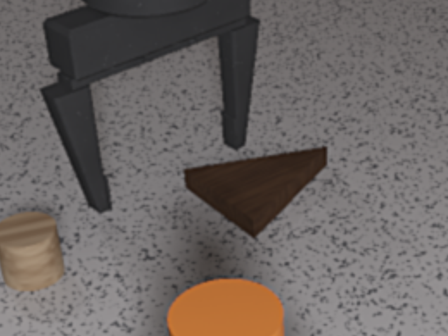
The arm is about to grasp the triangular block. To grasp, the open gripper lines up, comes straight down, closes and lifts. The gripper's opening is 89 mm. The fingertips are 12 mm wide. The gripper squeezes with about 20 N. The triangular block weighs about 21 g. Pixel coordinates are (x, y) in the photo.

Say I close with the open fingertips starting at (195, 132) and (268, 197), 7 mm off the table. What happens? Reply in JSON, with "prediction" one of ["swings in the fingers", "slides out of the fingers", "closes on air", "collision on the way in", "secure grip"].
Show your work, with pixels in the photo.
Way in: a finger hits the triangular block at (276, 185).
Answer: {"prediction": "collision on the way in"}
